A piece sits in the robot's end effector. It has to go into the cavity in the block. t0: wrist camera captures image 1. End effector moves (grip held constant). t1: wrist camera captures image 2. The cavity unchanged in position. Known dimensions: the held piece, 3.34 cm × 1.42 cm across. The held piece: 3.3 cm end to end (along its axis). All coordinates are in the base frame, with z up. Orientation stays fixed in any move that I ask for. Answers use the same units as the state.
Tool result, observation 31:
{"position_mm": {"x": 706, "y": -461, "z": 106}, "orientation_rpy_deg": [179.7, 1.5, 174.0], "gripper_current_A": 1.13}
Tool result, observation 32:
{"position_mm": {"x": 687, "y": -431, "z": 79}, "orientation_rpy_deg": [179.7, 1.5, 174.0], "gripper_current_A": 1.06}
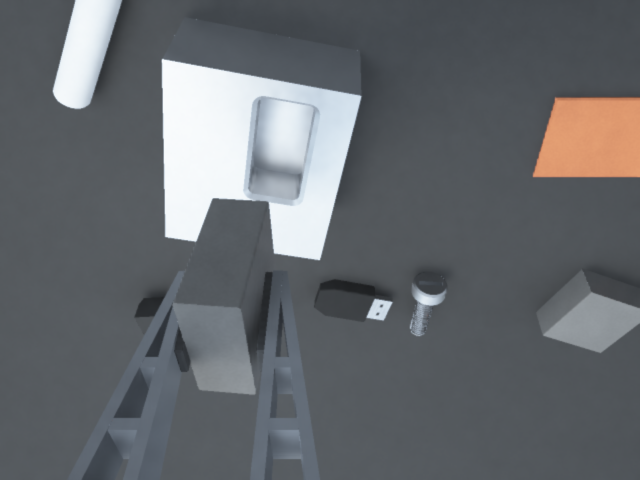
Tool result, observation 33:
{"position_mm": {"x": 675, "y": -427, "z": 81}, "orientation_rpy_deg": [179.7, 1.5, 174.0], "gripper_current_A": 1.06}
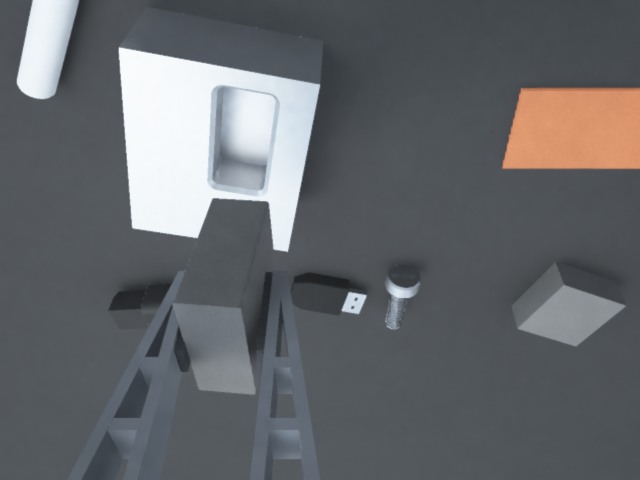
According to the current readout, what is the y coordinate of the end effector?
-427

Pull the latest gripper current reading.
1.06 A
